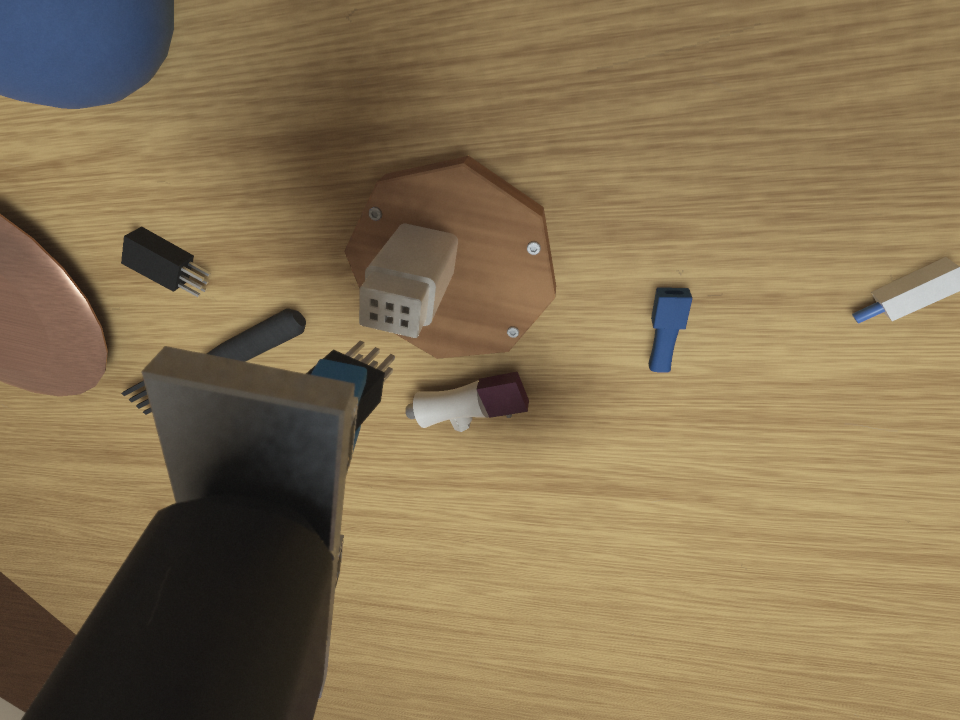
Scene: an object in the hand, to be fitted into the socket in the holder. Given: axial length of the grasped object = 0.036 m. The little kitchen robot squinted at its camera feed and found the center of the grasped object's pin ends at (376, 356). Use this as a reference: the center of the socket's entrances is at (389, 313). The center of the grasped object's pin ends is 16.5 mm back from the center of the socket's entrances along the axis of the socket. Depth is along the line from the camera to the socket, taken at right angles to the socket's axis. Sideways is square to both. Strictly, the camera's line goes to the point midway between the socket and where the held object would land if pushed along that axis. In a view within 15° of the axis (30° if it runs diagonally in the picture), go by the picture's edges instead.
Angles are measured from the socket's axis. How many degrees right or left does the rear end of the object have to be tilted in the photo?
11° right.
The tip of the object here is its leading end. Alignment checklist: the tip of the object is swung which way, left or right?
right
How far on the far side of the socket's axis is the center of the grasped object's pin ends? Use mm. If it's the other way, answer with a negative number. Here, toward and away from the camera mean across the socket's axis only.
4
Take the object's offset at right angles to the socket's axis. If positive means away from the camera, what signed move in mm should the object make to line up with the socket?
-4 mm
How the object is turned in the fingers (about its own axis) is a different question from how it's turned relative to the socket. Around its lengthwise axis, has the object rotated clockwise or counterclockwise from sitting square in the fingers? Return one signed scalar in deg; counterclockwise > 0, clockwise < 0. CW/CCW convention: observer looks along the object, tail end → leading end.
0
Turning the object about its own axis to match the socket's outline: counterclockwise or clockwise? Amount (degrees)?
Counterclockwise, 4°
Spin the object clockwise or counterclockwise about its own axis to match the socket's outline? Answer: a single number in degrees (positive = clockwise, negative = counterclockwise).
-4
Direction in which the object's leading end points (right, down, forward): [0.36, -0.52, 0.77]
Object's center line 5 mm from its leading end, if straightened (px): (370, 366)
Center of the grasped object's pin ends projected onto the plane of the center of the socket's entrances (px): (393, 326)
